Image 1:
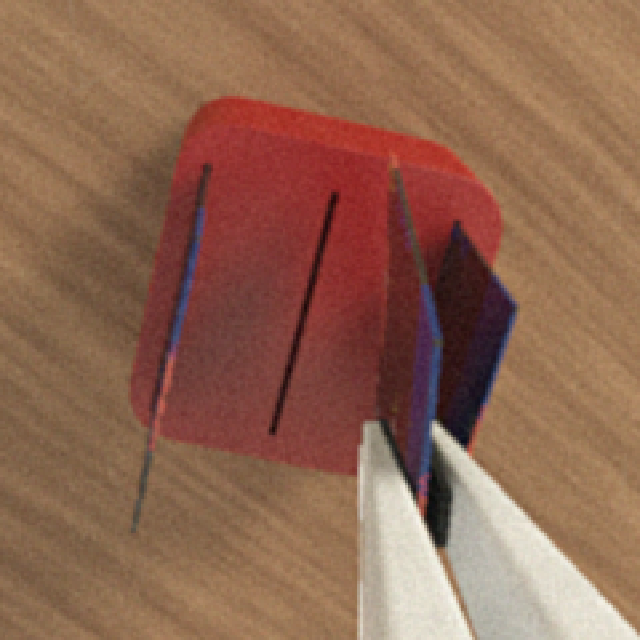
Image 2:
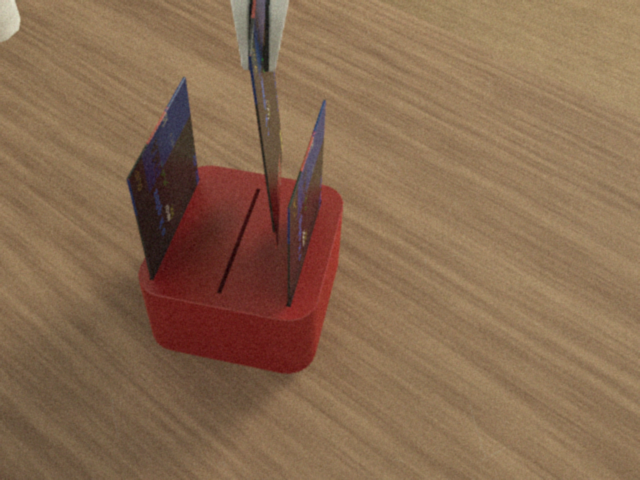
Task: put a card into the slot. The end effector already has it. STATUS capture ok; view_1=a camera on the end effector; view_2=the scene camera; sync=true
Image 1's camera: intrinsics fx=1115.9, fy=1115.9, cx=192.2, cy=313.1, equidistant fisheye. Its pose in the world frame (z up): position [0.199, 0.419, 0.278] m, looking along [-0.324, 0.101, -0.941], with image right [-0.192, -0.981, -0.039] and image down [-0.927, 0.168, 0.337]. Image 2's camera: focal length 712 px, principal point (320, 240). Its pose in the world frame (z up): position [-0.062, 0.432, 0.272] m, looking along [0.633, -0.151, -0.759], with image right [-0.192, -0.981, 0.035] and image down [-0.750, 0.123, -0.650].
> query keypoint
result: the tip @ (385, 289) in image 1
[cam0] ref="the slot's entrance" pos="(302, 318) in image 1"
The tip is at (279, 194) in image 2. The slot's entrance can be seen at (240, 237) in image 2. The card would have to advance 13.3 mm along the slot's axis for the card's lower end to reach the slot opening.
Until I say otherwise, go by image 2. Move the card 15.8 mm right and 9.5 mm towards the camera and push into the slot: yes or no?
No. That move goes the wrong way. Swing the card's rear end 4 degrees right and 2 degrees away from the camera, pivoting on its tip. Turn it 12 degrees clockwise, as seen from its rear end. Shift the card 15.8 mm left and 9.5 mm towards the camera. Then guide it straight in.
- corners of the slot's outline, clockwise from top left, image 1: (330, 193), (339, 195), (276, 433), (268, 432)
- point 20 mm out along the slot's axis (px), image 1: (308, 354)
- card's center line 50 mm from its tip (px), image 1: (401, 408)
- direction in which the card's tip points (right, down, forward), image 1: [0.11, -0.38, 0.92]
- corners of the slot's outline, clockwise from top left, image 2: (256, 189), (260, 190), (221, 292), (217, 291)
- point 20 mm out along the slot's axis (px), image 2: (237, 202)
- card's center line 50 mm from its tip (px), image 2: (266, 93)
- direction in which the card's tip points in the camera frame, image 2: [0.04, 0.61, 0.79]
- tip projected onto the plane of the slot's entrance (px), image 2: (279, 217)
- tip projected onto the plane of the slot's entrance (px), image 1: (377, 269)
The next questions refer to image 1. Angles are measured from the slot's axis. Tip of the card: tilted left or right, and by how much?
Right by 5°
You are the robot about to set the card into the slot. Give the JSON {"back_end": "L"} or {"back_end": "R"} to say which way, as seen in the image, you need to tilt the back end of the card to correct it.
{"back_end": "R"}
